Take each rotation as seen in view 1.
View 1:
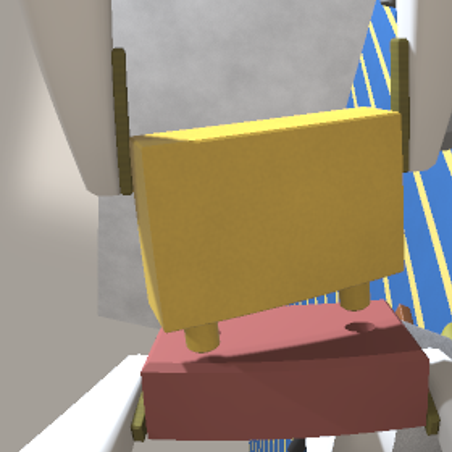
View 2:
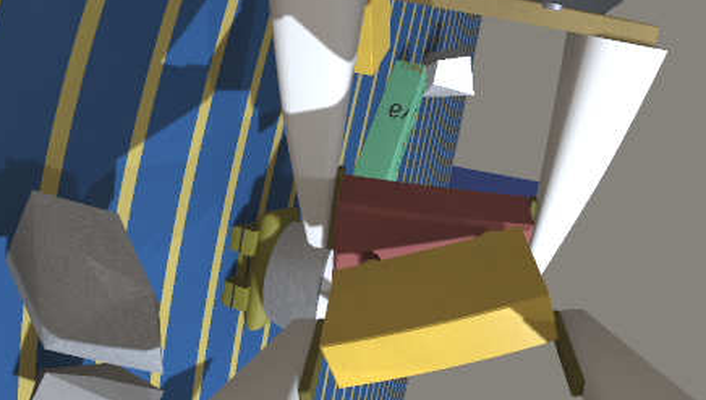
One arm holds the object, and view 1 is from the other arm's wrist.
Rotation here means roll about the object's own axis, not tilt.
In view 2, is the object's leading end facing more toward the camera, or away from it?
away

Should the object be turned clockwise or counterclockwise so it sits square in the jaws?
clockwise

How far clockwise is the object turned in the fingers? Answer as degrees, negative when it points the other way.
-12
